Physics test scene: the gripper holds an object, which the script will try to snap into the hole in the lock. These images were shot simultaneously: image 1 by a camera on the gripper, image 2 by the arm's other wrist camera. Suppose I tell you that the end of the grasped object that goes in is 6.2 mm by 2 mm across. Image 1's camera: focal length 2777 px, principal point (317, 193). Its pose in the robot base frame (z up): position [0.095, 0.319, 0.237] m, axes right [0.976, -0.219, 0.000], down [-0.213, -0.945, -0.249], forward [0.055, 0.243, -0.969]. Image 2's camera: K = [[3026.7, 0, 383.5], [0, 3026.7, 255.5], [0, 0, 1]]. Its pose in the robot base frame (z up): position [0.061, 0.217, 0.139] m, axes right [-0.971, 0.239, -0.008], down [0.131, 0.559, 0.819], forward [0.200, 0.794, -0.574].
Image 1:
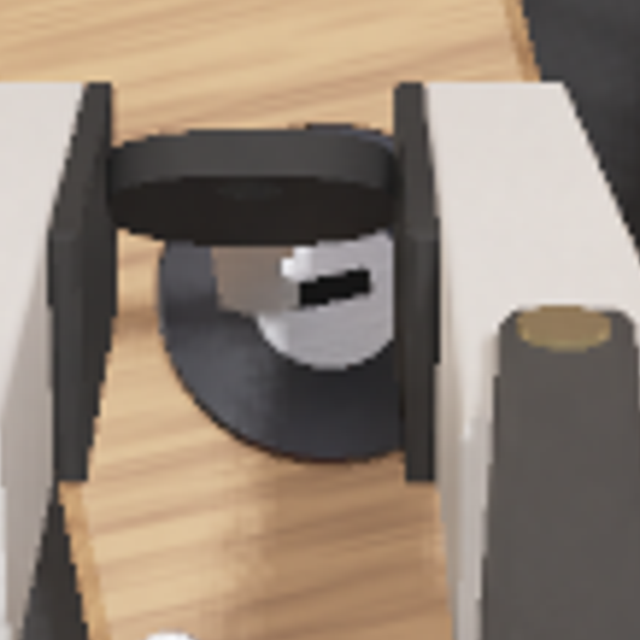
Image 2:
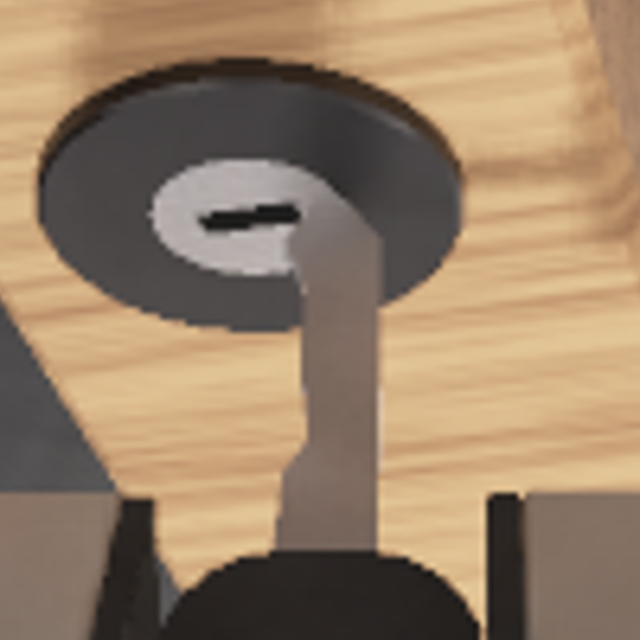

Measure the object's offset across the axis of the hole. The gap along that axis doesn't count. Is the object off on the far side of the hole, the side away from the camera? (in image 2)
No
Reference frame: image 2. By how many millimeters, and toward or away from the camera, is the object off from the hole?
1.4 mm toward the camera.
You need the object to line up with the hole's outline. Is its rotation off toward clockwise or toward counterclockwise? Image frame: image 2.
It's off toward clockwise.
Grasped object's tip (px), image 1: (262, 302)
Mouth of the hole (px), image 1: (329, 289)
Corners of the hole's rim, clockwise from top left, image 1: (285, 284), (367, 266), (374, 294), (291, 312)
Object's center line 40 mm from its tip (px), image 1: (250, 167)
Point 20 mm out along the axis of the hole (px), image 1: (330, 227)
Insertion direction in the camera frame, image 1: [0.00, 0.25, 0.97]
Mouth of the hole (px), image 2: (249, 217)
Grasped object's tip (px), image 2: (331, 209)
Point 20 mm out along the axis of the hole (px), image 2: (238, 495)
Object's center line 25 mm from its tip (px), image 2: (323, 563)
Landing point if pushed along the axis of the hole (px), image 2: (331, 207)
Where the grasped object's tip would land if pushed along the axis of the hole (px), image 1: (262, 302)
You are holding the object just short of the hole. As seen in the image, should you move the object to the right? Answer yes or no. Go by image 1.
Yes
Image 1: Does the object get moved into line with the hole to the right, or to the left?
right
